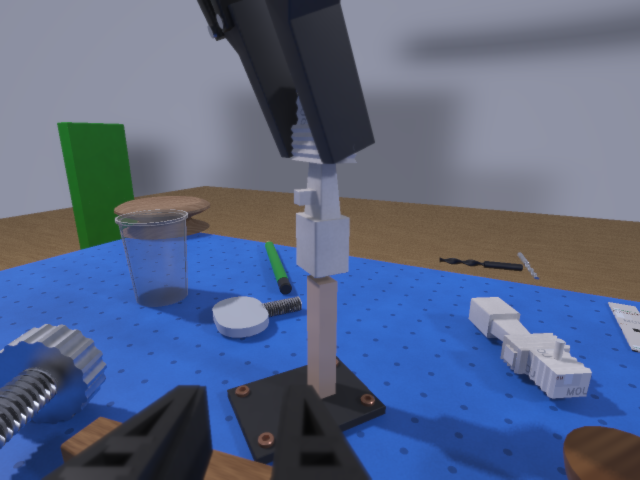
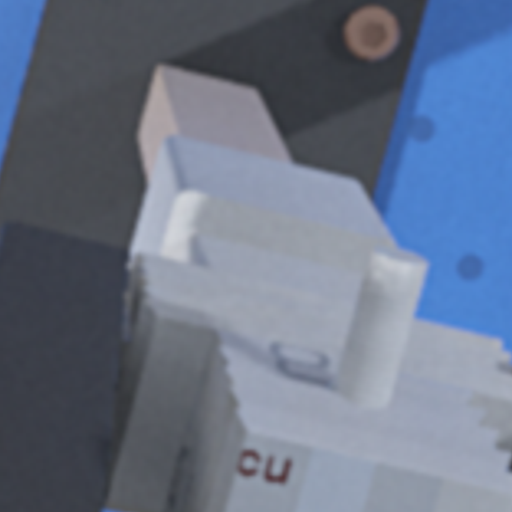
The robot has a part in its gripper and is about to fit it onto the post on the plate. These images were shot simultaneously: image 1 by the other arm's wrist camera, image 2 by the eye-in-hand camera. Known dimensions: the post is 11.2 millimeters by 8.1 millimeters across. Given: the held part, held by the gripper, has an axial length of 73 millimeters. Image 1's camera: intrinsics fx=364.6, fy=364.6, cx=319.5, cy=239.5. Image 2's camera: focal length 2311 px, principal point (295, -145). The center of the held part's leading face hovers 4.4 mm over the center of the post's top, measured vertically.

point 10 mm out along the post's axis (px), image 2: (247, 255)
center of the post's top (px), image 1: (321, 278)
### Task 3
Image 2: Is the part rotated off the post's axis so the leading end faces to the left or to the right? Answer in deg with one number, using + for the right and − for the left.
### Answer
0
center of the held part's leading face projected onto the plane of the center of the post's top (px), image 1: (321, 278)
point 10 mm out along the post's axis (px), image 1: (321, 255)
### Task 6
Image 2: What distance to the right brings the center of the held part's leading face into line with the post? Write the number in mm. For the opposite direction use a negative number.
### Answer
0.0
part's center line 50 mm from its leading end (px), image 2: (307, 428)
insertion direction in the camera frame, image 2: [-0.11, -0.08, 0.99]
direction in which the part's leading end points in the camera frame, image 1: [0.00, 0.96, 0.27]
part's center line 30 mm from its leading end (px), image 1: (322, 194)
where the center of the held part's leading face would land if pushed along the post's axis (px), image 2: (237, 227)
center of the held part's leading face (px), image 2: (241, 239)
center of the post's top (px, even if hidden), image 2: (237, 227)
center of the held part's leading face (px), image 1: (321, 268)
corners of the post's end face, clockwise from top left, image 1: (306, 275), (324, 272), (337, 281), (319, 285)
